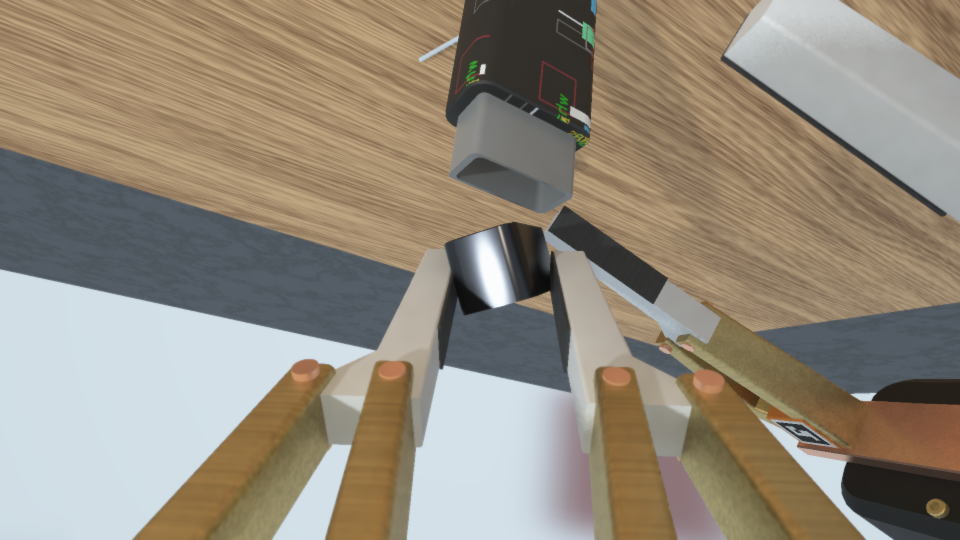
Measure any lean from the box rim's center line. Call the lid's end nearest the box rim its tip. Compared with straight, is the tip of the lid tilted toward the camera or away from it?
The tip is tilted 18.0° toward the camera.
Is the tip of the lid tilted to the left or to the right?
The tip is tilted to the left.
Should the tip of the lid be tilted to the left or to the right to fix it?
The tip should be tilted to the right.
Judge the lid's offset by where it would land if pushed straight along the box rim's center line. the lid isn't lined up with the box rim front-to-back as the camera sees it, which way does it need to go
forward, toward the camera
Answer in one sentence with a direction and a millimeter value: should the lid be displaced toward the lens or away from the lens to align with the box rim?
It should be displaced 5.8 mm toward the lens.
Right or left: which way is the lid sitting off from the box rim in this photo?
left
